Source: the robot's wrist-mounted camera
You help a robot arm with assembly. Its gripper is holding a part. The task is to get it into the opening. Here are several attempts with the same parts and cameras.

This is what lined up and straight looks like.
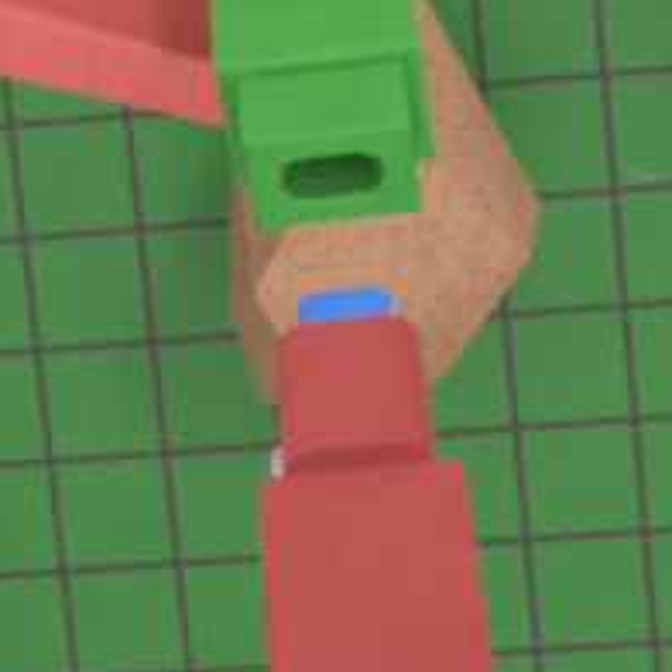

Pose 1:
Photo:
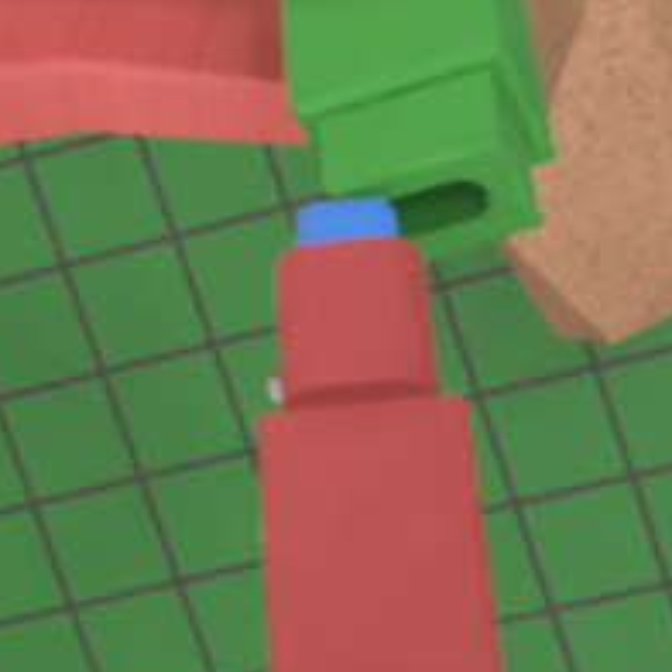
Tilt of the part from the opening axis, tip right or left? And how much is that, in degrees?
0°

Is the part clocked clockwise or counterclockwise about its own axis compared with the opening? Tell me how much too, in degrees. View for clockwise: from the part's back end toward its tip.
14° clockwise

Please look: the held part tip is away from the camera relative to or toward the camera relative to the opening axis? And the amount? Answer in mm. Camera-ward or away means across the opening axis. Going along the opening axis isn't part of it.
1 mm toward
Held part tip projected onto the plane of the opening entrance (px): (344, 208)

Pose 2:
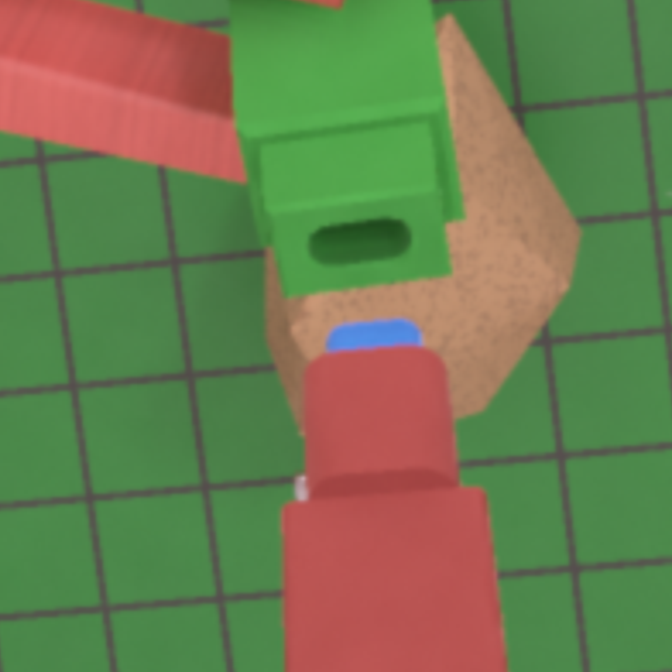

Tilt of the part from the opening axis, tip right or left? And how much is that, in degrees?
2° right

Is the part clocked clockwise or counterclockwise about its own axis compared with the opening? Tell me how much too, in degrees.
2° clockwise

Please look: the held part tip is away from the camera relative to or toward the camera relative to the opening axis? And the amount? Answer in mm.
2 mm away
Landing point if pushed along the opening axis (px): (365, 265)

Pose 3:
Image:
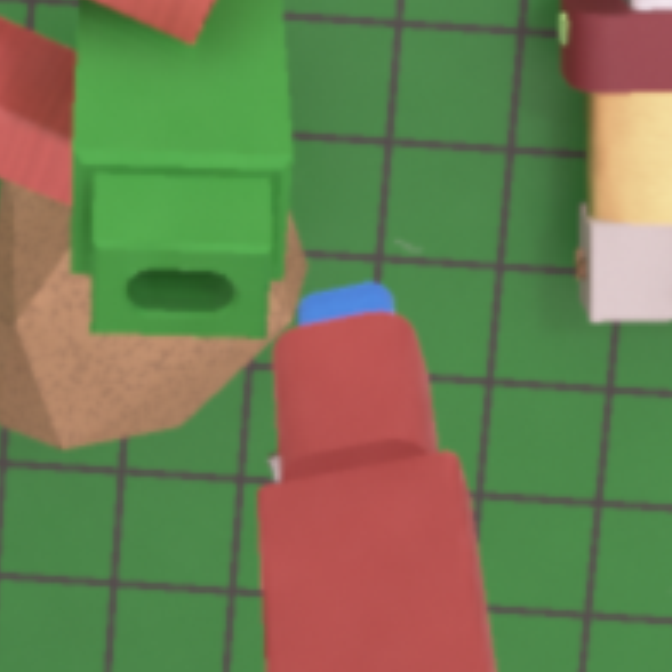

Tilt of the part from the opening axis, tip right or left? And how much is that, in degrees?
0°

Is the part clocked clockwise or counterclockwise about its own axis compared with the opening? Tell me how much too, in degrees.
17° counterclockwise
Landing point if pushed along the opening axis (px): (343, 295)

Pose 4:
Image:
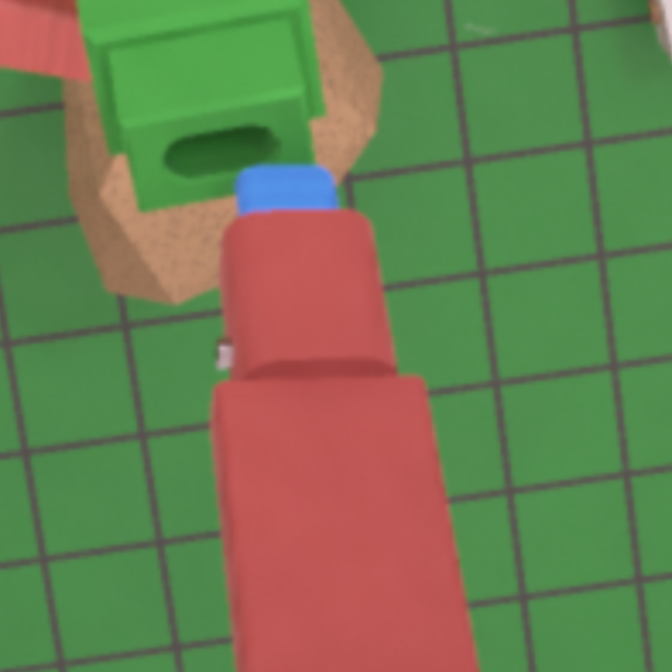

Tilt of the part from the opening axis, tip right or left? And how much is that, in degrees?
3° right

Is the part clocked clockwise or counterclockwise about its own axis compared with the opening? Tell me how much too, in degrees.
11° clockwise

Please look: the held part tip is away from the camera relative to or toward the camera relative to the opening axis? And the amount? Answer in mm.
1 mm away
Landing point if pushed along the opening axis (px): (279, 160)

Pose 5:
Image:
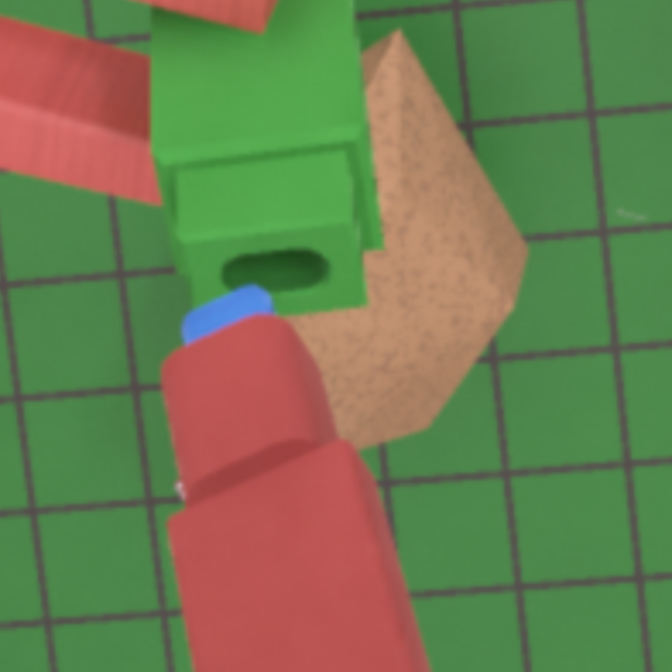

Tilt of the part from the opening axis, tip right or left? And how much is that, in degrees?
8° left

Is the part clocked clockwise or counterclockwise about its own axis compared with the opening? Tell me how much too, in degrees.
17° counterclockwise

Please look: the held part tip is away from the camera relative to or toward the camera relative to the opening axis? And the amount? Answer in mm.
1 mm toward
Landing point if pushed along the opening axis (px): (224, 265)

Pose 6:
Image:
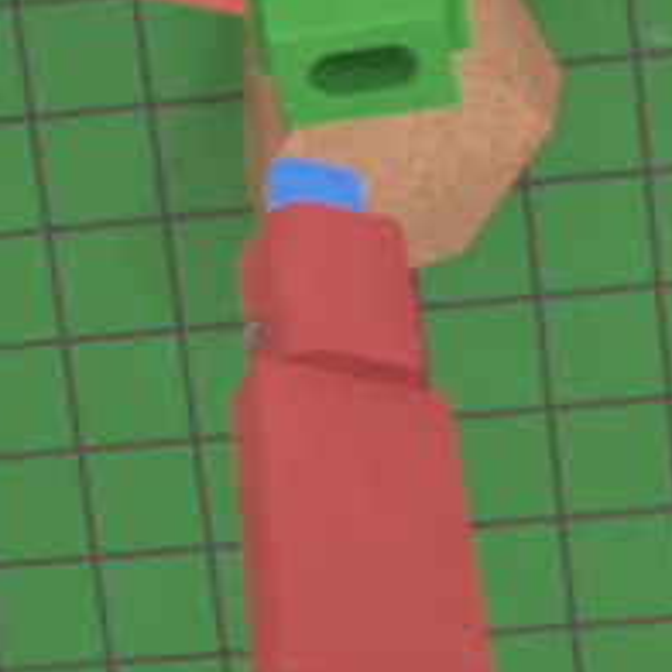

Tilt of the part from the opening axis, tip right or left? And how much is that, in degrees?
1° left

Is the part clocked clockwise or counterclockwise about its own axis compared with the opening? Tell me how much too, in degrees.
30° clockwise

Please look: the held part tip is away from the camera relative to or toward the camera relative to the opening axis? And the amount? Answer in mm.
1 mm away
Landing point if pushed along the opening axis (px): (303, 87)

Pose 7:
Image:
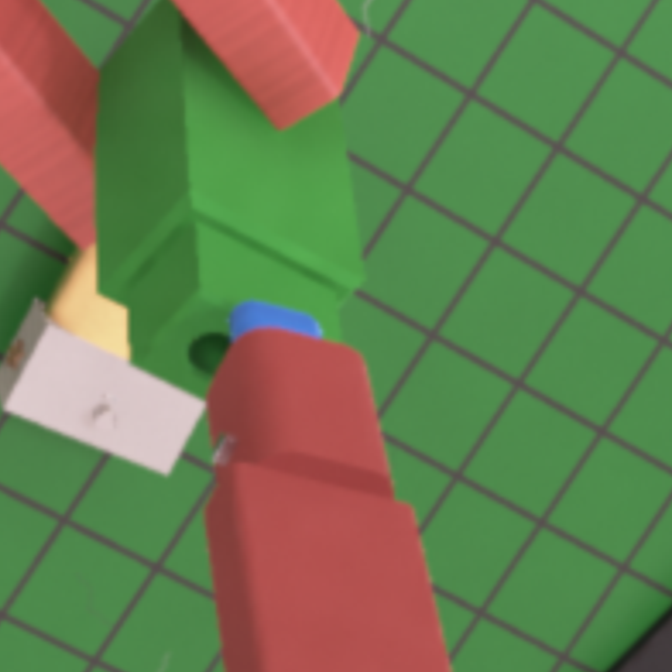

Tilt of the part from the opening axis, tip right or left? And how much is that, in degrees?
3° left

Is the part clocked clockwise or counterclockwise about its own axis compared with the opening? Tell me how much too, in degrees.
13° counterclockwise

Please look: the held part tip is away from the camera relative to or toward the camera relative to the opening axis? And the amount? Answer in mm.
4 mm toward
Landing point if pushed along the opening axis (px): (273, 319)
